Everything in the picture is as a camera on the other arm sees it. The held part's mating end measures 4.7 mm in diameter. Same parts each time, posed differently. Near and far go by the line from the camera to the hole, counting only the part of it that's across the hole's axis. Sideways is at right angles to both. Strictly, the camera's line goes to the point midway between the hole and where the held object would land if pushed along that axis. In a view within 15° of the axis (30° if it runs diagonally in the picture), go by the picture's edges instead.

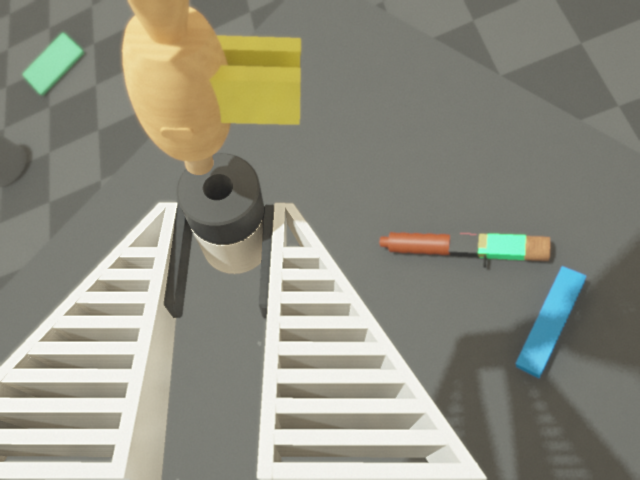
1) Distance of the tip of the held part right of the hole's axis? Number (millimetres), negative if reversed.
-1.6

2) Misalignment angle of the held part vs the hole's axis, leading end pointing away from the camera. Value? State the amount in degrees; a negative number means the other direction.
-3
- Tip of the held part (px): [199, 164]

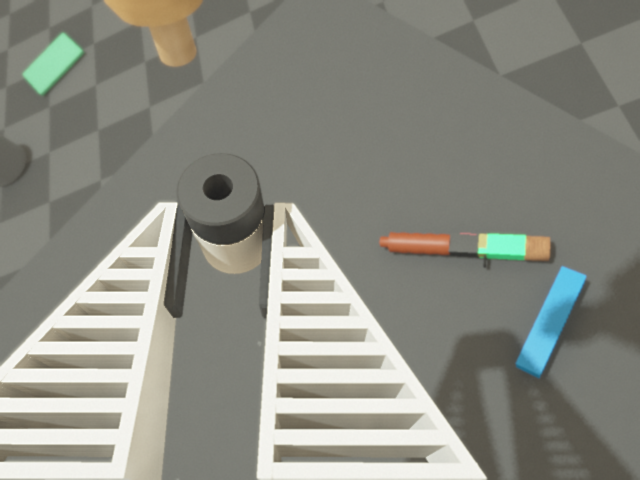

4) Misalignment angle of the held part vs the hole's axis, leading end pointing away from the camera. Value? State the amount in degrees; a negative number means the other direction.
-11
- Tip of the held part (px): [178, 55]

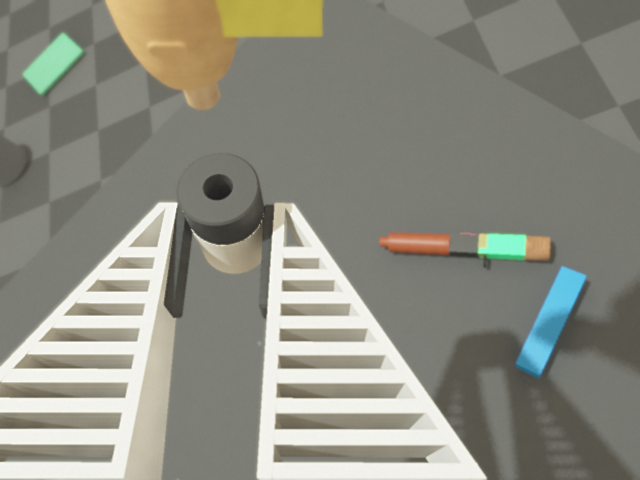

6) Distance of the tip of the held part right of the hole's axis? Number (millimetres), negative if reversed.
2.1

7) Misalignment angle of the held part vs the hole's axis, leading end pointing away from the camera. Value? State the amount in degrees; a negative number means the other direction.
0
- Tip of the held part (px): [203, 97]

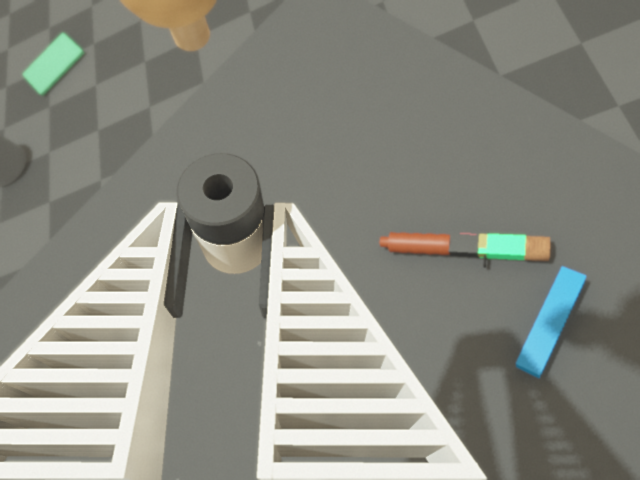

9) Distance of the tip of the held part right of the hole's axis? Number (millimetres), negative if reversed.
3.0

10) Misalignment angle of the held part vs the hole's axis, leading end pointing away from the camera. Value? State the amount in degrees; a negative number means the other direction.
4
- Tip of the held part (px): [192, 36]

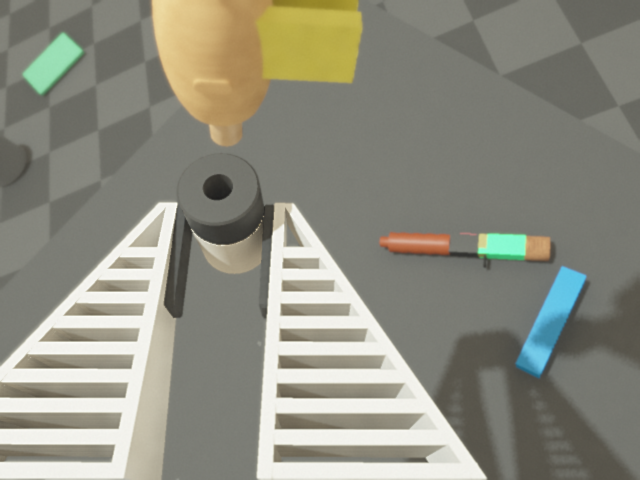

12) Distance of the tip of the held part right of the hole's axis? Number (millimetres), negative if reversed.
3.9

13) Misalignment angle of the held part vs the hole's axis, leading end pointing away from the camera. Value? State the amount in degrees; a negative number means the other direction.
-4
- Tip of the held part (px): [226, 134]

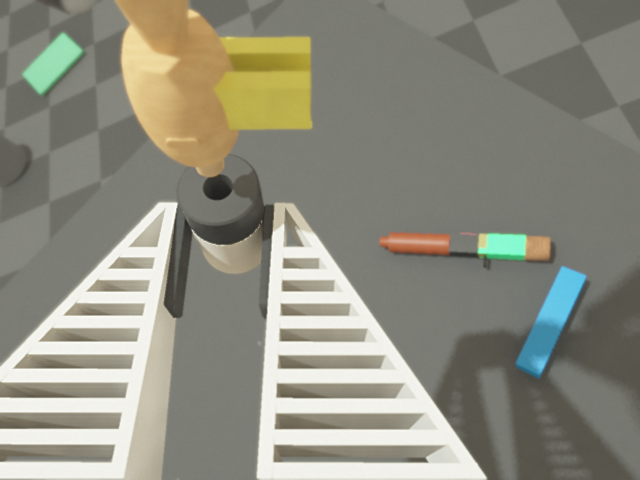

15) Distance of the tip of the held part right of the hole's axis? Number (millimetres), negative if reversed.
0.0

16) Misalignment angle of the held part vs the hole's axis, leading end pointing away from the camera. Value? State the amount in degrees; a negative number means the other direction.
0
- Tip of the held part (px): [210, 165]
